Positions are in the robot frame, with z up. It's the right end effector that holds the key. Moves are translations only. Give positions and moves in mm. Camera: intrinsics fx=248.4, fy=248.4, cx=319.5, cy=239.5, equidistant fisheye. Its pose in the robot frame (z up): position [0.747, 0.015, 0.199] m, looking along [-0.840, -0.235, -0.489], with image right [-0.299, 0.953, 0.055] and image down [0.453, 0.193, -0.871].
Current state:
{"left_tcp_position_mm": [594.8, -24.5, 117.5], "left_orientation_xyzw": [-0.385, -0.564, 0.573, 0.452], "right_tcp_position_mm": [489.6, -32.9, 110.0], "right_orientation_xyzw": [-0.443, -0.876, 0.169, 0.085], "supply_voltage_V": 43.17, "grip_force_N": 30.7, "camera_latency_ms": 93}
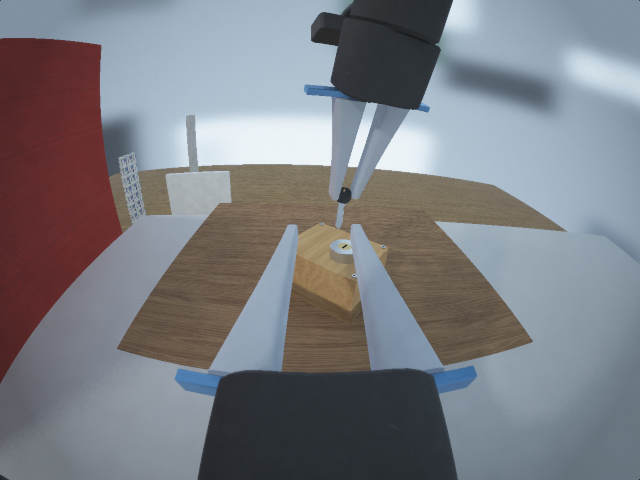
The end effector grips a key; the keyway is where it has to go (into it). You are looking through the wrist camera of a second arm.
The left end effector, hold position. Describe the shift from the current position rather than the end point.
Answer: [0.0, 0.0, 0.0]
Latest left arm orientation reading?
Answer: [-0.385, -0.564, 0.573, 0.452]
